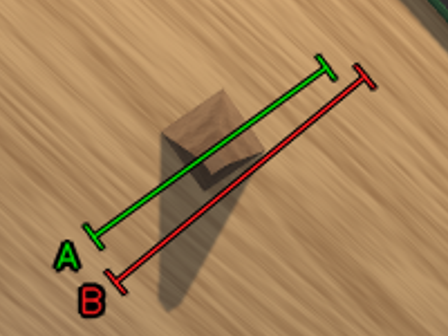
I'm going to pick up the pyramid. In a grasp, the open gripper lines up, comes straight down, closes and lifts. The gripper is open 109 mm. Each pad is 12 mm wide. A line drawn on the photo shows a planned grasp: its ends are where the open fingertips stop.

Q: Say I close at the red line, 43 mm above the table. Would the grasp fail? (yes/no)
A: yes
